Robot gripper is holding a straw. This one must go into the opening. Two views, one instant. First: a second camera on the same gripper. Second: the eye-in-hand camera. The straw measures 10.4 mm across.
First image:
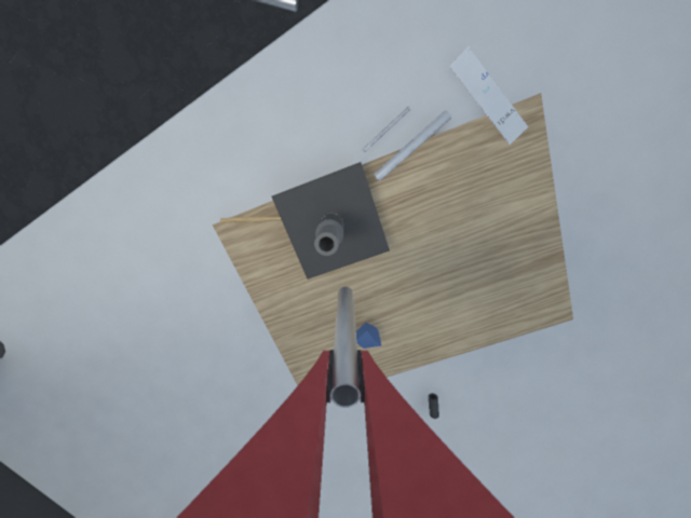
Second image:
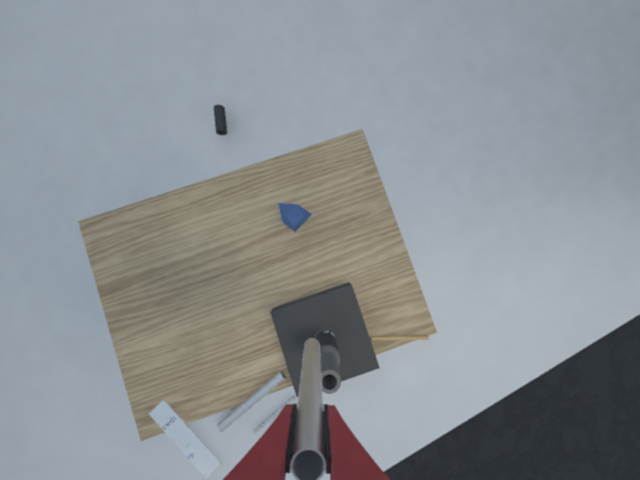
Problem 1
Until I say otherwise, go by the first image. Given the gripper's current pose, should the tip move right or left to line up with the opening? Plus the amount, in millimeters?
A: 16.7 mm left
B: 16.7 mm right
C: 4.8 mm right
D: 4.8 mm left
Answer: A
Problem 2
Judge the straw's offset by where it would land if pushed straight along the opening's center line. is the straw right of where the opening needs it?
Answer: yes
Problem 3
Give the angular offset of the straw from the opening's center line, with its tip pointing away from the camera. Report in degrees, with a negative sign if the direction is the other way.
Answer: 1
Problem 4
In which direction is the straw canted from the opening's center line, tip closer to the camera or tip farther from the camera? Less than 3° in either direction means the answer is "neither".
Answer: neither
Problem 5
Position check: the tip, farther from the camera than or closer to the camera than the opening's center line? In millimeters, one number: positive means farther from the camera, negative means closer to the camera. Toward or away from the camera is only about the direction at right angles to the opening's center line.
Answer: 29.1
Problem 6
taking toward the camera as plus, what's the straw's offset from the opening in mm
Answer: -29.1 mm
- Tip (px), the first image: [345, 293]
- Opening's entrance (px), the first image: [326, 244]
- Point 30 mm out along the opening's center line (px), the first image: [322, 256]
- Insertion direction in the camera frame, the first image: [0.00, -0.29, 0.96]
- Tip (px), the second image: [312, 345]
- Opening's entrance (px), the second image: [329, 382]
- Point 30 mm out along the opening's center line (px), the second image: [332, 408]
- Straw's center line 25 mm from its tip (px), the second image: [311, 363]
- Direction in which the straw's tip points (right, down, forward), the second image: [-0.02, 0.05, 1.00]
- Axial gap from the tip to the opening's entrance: 15.6 mm
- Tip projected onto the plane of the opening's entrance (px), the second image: [312, 337]
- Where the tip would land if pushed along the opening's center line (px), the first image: [345, 284]
